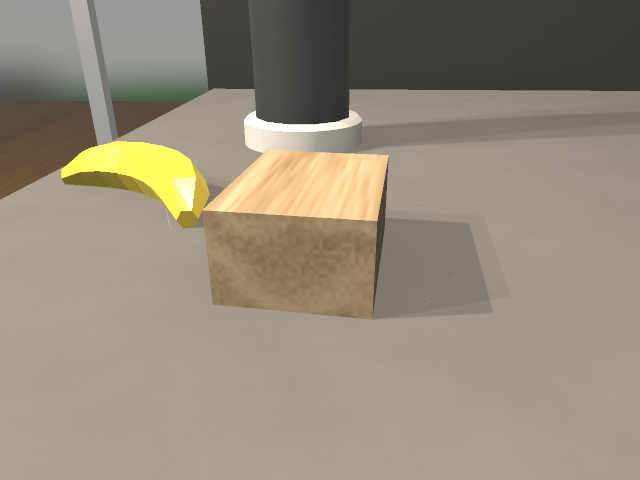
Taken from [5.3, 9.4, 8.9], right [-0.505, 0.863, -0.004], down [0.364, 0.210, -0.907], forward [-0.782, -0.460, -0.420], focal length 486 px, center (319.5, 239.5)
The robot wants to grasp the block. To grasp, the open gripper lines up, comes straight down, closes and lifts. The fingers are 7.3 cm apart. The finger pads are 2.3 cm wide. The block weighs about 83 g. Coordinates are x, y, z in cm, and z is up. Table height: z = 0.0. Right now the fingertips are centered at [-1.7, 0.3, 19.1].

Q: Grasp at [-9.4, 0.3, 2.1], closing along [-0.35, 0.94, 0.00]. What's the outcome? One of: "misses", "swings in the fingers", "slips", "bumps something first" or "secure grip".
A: secure grip
